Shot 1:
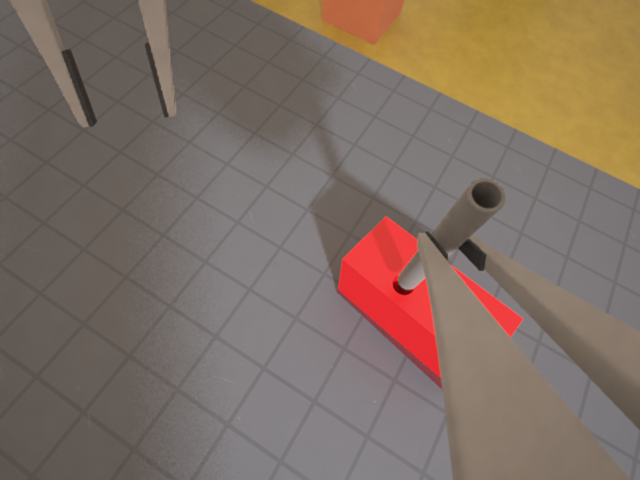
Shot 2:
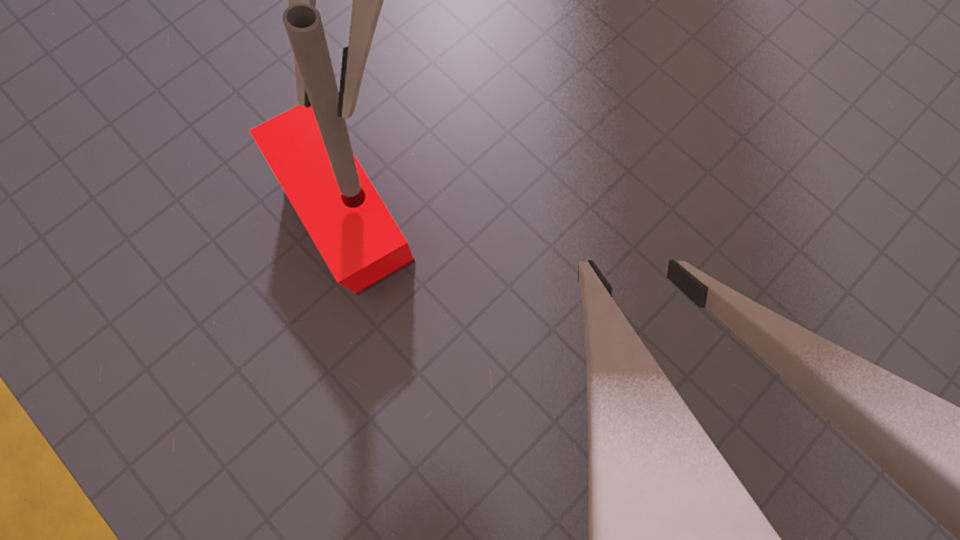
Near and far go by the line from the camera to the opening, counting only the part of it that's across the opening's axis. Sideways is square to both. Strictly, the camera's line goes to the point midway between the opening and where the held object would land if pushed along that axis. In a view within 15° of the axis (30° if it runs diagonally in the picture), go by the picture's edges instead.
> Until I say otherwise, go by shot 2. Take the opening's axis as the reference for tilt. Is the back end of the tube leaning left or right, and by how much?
Right, 8°

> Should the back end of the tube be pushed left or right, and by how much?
Left, 8°

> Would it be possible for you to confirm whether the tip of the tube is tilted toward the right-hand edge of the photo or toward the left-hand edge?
It is tilted toward the left-hand edge.

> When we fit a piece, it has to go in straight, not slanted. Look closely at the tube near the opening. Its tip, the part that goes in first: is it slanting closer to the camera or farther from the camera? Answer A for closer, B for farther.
A

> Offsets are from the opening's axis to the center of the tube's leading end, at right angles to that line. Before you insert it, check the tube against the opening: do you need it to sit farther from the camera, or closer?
Closer

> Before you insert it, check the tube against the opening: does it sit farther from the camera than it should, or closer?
Farther

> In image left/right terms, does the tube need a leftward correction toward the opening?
Yes

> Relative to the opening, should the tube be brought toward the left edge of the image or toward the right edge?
It should be brought toward the left edge.

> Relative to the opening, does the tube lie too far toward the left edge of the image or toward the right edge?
It lies too far toward the right edge.
